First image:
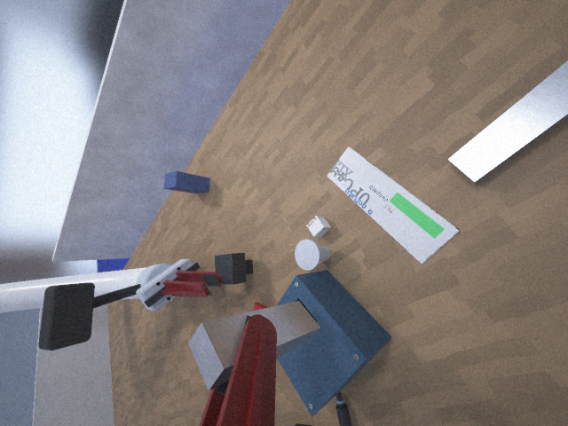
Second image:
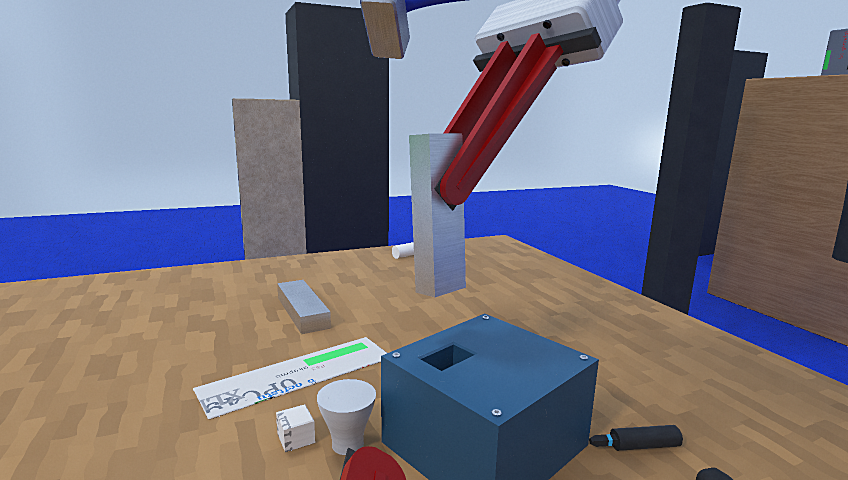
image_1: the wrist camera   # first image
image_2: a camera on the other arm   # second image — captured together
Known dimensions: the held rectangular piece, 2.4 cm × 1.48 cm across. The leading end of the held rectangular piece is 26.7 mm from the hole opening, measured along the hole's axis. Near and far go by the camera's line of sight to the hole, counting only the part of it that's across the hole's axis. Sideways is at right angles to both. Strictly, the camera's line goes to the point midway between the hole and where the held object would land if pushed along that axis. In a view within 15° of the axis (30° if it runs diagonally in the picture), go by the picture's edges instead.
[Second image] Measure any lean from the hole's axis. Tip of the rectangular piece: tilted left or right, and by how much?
Right by 4°
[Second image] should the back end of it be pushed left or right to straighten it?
right
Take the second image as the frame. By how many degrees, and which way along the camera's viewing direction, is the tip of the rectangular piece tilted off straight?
5° toward the camera
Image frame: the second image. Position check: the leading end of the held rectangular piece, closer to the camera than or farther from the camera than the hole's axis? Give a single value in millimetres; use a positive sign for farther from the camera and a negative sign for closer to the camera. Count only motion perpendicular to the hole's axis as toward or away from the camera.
23.1
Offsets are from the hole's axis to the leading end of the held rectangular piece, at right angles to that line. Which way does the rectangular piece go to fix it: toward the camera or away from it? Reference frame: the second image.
Toward the camera, 23.1 mm.
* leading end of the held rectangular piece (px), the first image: [303, 320]
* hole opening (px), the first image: [302, 315]
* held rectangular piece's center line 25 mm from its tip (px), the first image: [282, 328]
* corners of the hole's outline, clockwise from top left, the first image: [297, 298], [316, 321], [306, 333], [289, 310]
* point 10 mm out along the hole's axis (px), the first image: [294, 318]
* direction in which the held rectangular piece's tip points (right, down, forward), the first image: [0.61, 0.16, 0.77]
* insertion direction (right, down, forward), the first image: [0.68, 0.08, 0.73]
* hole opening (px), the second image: [447, 355]
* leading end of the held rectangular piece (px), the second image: [441, 290]
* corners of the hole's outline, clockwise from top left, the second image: [419, 357], [453, 342], [475, 353], [441, 369]
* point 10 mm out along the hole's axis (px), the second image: [448, 337]
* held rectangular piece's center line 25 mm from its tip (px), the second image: [439, 244]
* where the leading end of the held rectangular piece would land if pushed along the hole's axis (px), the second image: [439, 334]
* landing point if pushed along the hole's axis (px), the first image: [324, 312]
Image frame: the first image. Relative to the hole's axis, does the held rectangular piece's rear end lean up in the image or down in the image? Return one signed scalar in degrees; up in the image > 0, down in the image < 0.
2
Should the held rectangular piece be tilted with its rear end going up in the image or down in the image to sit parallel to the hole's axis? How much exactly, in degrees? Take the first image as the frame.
2° down
